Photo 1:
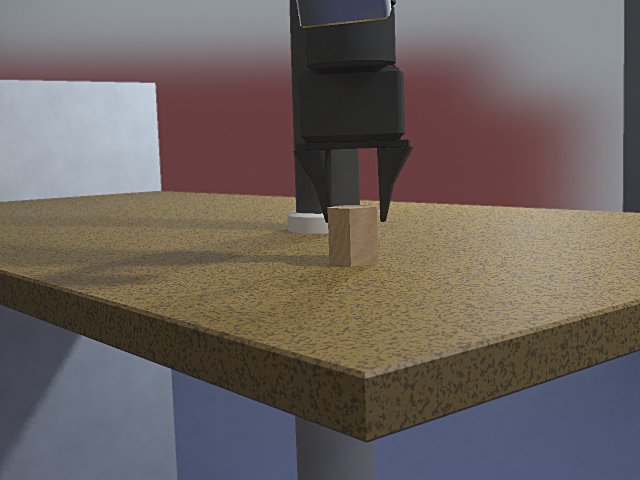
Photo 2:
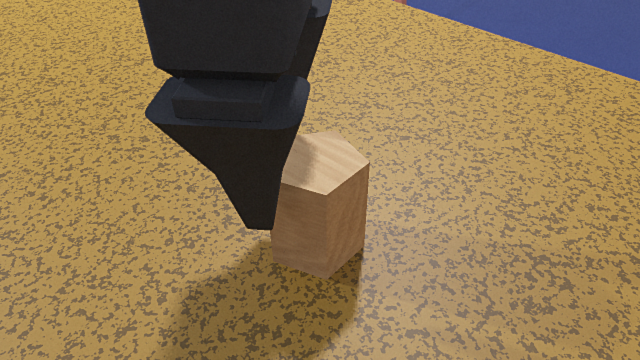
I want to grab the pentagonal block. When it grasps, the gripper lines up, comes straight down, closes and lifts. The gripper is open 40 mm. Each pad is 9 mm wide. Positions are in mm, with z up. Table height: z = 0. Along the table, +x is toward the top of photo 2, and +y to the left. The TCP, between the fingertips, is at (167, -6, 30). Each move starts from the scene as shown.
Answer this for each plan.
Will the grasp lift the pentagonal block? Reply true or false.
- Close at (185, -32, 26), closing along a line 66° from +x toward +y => false
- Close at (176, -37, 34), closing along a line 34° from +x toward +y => true
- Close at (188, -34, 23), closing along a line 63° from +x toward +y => false
